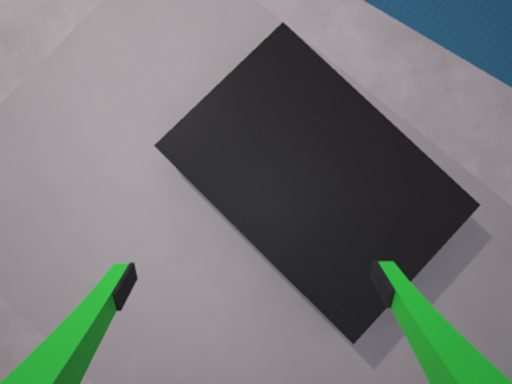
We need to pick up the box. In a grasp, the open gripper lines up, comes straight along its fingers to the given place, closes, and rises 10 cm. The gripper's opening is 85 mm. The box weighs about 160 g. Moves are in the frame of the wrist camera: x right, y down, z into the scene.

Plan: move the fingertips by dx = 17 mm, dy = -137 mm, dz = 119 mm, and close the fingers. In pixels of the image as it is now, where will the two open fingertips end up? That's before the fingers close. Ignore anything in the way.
(221, 49) and (332, 49)

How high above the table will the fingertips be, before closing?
13 mm

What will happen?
It slips out as the fingers close.

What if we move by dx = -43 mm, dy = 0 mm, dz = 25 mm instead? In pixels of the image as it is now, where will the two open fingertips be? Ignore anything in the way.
(62, 255) and (253, 253)

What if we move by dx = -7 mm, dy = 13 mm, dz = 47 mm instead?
(160, 270) and (323, 269)

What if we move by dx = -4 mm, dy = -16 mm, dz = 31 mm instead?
(155, 218) and (337, 216)

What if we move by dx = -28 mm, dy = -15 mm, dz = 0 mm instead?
(59, 228) and (294, 226)
